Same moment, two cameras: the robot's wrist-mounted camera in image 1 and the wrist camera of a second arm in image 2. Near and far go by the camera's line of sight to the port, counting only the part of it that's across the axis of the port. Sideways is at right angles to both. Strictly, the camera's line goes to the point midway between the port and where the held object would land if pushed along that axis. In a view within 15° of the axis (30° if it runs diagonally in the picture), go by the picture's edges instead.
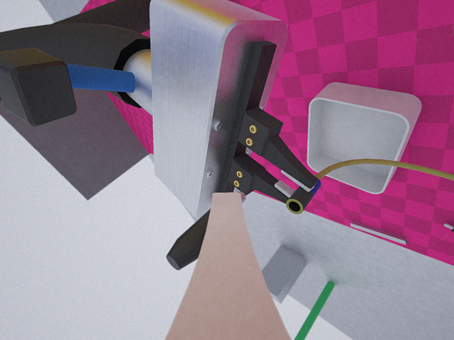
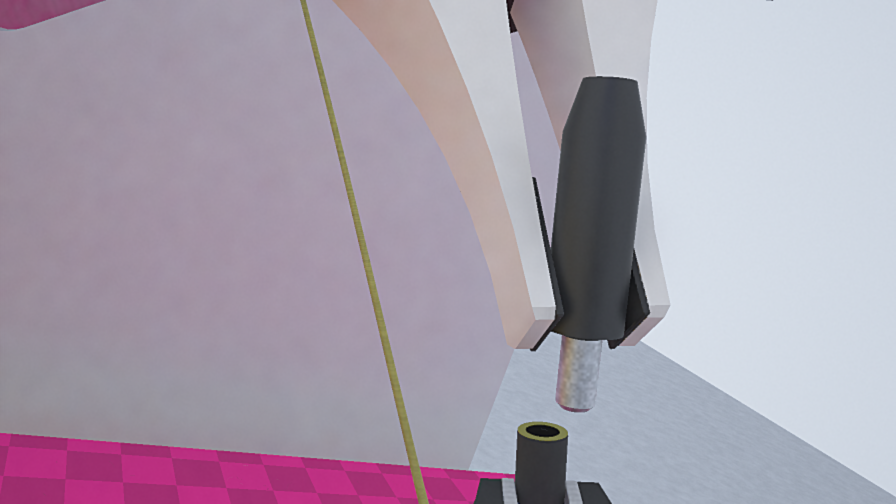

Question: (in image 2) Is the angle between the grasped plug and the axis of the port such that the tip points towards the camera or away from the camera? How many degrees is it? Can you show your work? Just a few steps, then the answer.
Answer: If it were straight, the grasped plug would be seen about 71° from end-on
It's seen about 72° from end-on
Its rear end leans 72 - 71 = 1° away from the camera, so its tip points towards the camera
Answer: 1 degree towards

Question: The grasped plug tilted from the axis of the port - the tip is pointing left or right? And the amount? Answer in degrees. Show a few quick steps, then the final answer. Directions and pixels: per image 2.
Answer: Tip at (574, 407)
30 mm back along its center line: (597, 190)
If it were straight, that would be at (587, 190)
The difference has a component of 11.1 px right
At about 7.66 px/mm, that's 11.1 / 7.66 = 1.4 mm
Its rear end leans asin(1.4 / 30) = 3° that way, so its tip points left
Answer: 3 degrees left

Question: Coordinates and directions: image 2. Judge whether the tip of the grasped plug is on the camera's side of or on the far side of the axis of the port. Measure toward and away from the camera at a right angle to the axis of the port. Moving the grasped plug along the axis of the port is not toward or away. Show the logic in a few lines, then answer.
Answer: Image 2: tip at (574, 407), port at (542, 430)
Image 1: tip at (242, 195), port at (294, 206)
Let g be the gap along the axis, d the offset away from image 2's camera, and s the offset to the right in image 2
s ≈ 4.6 mm
In image 2 it looks 3.5 mm out along the axis: 0.93 g + 0.36 d - 0.01 s = 3.5
In image 1 it looks -22.2 mm across the axis (right is positive): 1.0 d - 0.07 s = -22.2
Solving: g = 12.3 mm, d = -21.9 mm
Answer: camera's side
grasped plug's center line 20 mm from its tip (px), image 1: (215, 221)
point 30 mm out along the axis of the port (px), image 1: (262, 248)
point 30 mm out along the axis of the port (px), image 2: (551, 257)
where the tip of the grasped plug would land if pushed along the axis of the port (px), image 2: (569, 491)
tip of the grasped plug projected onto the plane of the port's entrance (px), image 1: (255, 182)

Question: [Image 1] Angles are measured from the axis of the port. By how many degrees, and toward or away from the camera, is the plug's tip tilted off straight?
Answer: 3 degrees, toward the camera.

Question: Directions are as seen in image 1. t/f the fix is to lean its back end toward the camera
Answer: true

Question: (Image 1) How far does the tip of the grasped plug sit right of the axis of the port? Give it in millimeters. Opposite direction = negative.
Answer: -21.5
